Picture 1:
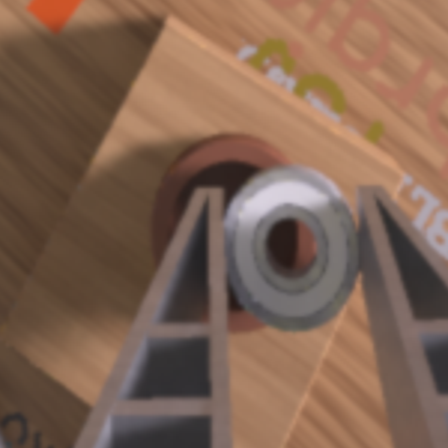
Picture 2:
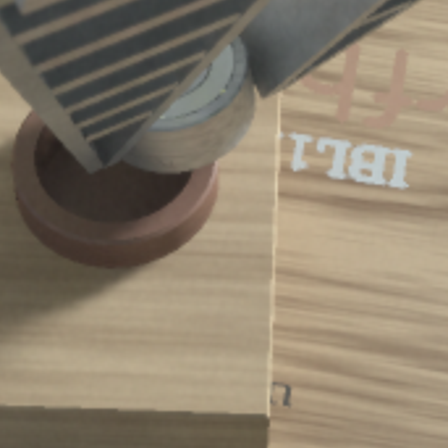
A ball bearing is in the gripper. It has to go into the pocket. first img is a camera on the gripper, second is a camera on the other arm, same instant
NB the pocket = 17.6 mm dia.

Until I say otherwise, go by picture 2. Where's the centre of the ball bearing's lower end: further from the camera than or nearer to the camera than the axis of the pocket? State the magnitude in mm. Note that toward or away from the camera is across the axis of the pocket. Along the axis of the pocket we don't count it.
further, 3.2 mm
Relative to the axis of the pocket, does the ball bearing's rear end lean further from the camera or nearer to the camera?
further
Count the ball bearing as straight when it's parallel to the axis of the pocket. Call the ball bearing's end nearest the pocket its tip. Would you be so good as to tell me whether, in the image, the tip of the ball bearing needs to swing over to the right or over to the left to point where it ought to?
It needs to swing 7° over to the left.
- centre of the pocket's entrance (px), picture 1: [233, 234]
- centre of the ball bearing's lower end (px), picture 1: [292, 239]
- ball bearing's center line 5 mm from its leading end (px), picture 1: [291, 245]
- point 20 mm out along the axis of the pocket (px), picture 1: [235, 279]
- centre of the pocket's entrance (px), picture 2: [115, 153]
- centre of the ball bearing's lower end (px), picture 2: [176, 108]
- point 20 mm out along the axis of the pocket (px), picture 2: [105, 40]
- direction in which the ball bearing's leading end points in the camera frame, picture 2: [0.07, 0.62, 0.78]
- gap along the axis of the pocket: 3.3 mm
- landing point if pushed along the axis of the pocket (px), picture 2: [177, 126]
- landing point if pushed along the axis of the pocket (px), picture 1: [290, 232]
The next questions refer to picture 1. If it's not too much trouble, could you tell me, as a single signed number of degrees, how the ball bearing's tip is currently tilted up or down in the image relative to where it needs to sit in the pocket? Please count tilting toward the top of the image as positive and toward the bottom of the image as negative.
-6°
